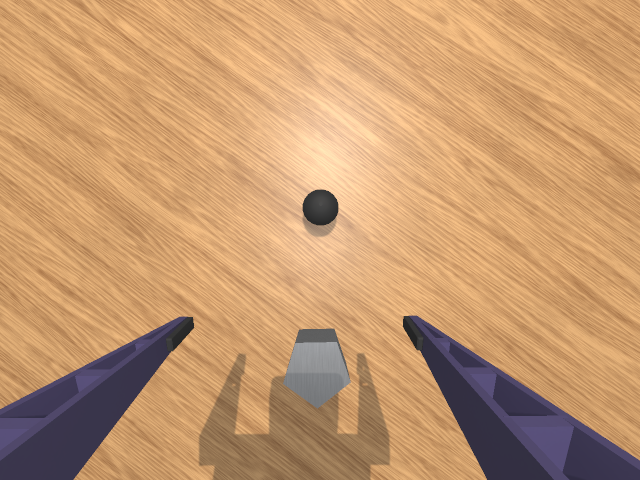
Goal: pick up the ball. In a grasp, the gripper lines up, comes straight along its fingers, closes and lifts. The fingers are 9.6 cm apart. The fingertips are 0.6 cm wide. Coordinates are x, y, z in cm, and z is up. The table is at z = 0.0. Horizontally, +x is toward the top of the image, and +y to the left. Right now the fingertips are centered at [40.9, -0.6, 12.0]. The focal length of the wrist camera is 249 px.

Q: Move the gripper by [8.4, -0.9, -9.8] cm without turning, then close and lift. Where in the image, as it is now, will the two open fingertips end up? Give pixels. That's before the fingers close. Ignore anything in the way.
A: [263, 192] and [373, 191]

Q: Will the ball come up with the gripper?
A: No

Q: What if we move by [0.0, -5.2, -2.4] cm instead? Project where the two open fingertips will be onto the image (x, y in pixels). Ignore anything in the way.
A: [309, 309] and [481, 309]

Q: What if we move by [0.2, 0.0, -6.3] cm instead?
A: [238, 294] and [373, 293]

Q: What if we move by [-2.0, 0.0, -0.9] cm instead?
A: [202, 357] and [397, 356]

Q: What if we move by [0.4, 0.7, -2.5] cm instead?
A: [204, 303] and [375, 302]
